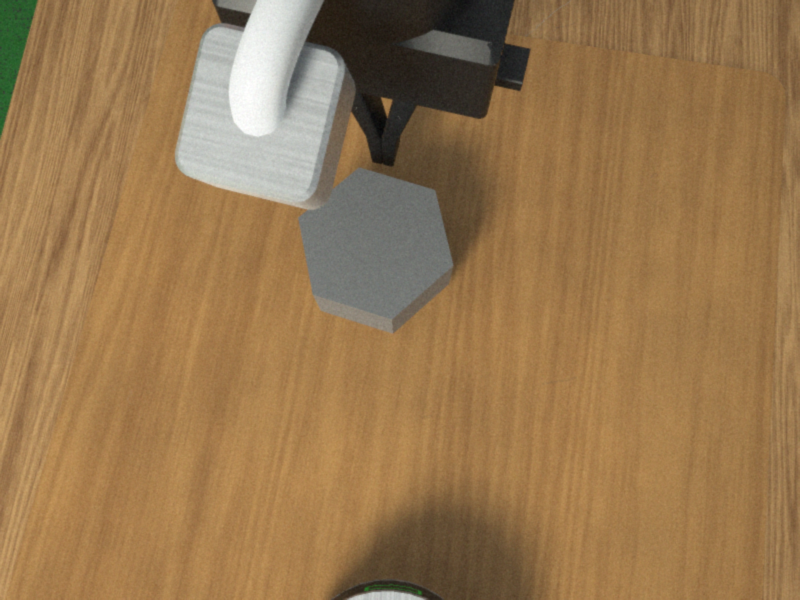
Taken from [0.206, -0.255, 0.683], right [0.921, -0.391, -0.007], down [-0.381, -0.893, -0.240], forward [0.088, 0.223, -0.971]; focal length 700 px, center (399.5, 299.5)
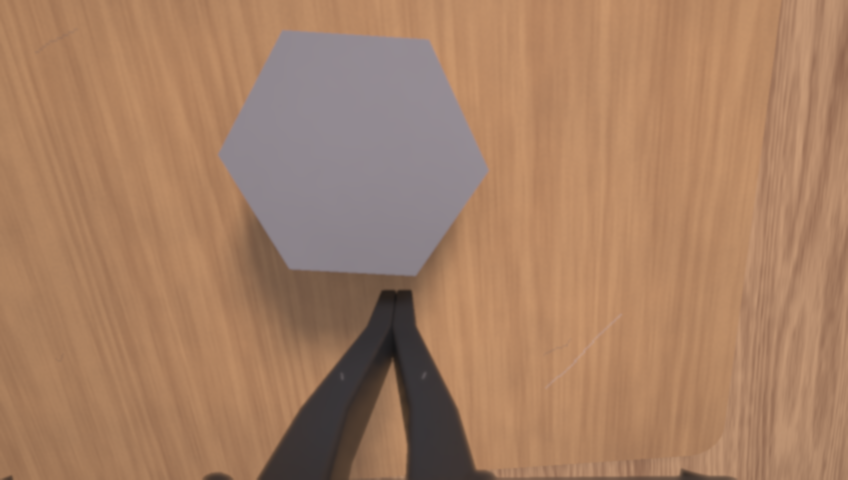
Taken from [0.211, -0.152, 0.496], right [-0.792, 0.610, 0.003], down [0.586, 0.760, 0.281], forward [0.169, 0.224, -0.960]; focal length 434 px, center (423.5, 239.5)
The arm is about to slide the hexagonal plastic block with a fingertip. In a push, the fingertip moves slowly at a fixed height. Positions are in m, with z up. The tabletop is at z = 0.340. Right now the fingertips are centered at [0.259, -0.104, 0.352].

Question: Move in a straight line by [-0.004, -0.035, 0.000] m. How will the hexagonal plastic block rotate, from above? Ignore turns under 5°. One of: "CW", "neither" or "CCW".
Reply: CW
